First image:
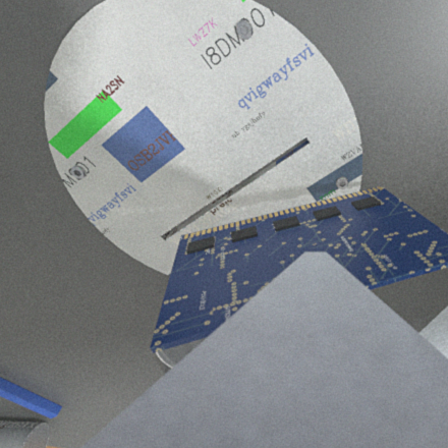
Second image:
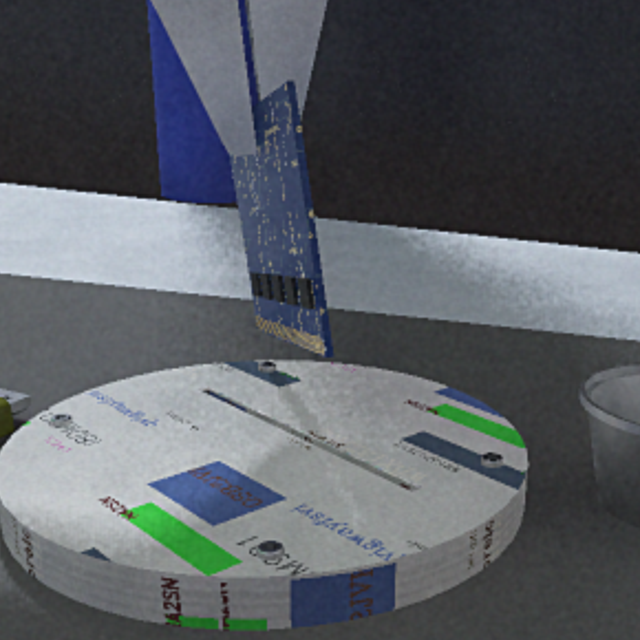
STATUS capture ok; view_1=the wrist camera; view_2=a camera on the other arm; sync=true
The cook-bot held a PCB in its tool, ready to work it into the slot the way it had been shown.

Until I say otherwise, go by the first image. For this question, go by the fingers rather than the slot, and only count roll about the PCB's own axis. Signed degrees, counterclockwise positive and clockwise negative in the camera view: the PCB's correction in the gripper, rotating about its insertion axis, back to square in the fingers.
-9°

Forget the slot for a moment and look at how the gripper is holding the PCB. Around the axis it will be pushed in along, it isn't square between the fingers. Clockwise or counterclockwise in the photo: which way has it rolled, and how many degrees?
counterclockwise, 9 degrees

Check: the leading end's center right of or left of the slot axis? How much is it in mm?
22.1 mm right

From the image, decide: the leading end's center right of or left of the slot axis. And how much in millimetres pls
22.1 mm right

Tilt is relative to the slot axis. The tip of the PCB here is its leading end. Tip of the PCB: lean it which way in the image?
Right

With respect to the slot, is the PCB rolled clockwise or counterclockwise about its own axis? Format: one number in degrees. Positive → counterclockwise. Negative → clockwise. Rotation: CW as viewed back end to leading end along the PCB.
-24

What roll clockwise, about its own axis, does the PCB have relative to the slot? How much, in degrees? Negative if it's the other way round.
24

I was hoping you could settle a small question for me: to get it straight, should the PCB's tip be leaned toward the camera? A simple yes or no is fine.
Yes

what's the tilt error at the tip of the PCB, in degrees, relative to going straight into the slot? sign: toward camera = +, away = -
-10°
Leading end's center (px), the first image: (285, 211)
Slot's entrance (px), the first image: (229, 193)
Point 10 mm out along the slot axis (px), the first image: (224, 205)
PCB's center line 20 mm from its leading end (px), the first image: (295, 234)
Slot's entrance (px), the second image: (298, 433)
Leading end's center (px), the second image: (290, 341)
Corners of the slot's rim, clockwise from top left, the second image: (202, 390), (210, 388), (418, 486), (409, 489)
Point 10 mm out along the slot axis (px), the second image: (297, 392)
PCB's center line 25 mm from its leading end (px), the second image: (274, 237)
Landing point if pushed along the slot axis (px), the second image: (291, 397)
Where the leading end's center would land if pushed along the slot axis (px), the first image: (286, 193)
